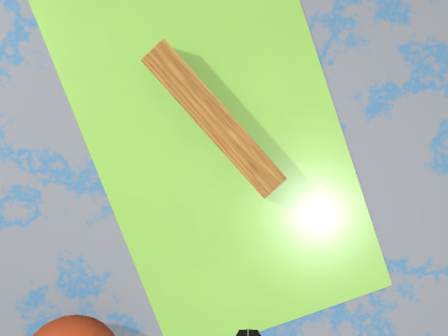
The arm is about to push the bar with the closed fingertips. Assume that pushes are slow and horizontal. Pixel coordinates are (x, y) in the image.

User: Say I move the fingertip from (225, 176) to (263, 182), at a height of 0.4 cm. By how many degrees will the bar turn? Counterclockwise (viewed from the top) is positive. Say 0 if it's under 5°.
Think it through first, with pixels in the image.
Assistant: In the image, it goes mostly right.
The center of mass is at (216, 122).
The push's line passes below the center of mass.
Pushing right, below the center of mass, turns it counterclockwise.
Answer: 11
